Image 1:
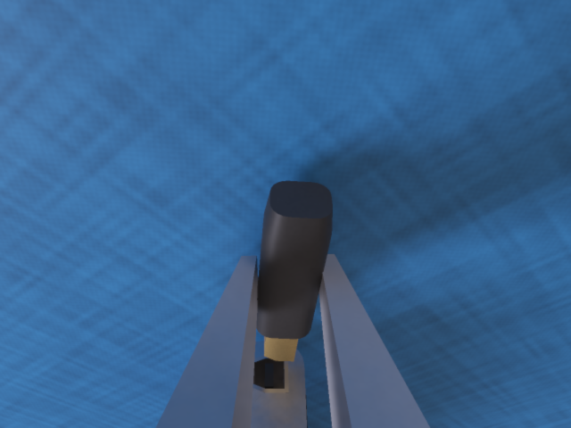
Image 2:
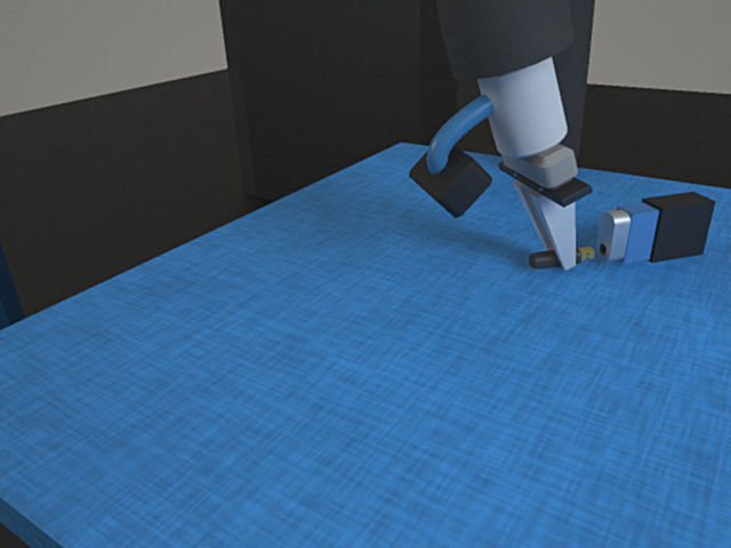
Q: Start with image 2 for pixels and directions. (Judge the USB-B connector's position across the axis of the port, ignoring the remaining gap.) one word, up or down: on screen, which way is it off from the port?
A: down
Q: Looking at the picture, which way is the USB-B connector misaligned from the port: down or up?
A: Down
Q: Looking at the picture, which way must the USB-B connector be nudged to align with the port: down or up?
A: Up
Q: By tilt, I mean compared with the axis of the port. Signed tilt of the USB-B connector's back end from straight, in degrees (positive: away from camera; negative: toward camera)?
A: +4°
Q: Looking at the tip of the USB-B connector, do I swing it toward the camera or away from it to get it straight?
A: Away
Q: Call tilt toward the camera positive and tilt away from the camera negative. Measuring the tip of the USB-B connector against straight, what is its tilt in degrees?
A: +4°
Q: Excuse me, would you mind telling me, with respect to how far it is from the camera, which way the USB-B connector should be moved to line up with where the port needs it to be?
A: Nearer the camera
